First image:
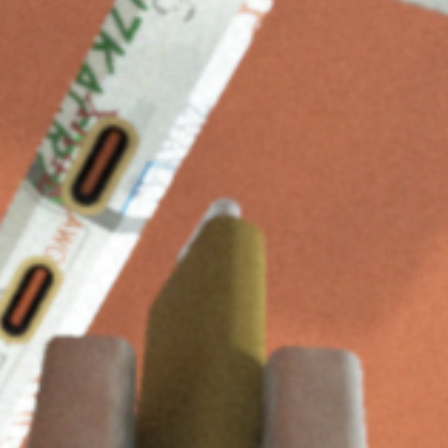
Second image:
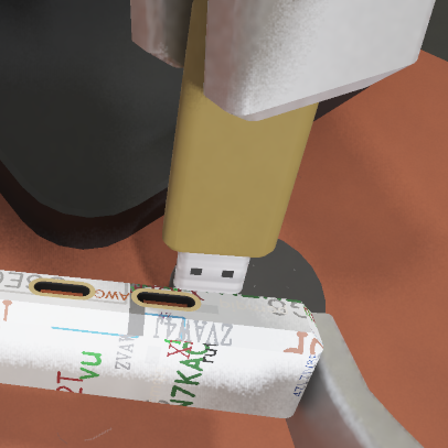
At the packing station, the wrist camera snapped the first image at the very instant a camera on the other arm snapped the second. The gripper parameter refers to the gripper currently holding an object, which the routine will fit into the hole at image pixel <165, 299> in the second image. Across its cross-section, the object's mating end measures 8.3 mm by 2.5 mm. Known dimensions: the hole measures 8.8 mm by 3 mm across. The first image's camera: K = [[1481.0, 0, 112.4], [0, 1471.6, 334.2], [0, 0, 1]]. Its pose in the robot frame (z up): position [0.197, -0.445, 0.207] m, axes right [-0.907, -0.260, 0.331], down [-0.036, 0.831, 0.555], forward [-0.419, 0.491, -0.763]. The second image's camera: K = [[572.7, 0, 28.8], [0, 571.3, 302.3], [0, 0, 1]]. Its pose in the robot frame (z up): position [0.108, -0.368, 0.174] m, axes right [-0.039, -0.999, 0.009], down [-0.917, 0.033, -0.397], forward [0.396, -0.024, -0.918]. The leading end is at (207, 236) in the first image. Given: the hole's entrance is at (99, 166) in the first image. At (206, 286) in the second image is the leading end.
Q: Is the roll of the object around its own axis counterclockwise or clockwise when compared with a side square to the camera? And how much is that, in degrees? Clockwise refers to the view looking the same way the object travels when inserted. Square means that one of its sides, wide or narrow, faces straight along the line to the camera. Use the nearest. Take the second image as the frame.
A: 10° counterclockwise
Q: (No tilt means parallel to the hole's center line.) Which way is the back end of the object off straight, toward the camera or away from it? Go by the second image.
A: Toward the camera, by 5°.
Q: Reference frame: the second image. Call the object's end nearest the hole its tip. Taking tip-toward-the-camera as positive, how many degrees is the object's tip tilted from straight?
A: -5 degrees
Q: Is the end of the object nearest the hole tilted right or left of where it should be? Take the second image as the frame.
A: right
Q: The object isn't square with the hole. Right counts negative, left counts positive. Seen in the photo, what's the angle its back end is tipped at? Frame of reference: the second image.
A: 2°
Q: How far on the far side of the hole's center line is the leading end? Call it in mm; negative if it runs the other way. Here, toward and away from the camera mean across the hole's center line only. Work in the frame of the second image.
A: -9.7
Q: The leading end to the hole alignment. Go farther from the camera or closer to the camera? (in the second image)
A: Farther
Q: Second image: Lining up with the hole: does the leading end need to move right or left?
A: Left
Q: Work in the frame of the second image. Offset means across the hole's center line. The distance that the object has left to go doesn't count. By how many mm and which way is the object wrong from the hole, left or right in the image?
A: 5.0 mm right
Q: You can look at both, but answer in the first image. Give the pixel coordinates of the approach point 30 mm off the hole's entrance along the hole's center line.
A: (45, 309)
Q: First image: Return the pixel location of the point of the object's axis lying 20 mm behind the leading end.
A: (200, 362)
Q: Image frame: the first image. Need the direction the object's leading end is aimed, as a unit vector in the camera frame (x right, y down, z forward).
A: [0.08, -0.52, 0.85]
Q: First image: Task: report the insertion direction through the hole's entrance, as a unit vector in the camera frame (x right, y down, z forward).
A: [0.13, -0.46, 0.88]
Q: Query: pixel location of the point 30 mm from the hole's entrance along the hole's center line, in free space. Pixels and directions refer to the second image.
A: (205, 103)
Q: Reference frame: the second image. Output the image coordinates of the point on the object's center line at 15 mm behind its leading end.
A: (229, 182)
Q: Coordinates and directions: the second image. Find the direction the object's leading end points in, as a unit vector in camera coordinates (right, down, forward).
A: [0.05, 0.74, 0.68]
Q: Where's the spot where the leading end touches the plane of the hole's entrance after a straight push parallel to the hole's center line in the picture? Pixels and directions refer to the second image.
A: (191, 348)
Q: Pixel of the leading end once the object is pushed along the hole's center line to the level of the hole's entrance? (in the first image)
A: (215, 190)
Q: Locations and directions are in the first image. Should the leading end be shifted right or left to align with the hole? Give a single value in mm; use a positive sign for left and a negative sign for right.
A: 10.8
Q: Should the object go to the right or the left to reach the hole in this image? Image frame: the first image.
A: The left
